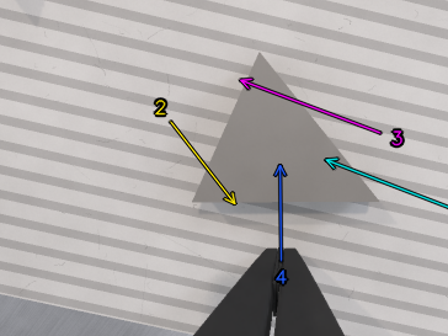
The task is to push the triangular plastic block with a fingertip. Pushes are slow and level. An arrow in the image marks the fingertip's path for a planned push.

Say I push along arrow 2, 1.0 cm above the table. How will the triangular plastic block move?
It slides, and turns counterclockwise by about 40° (seen from above).
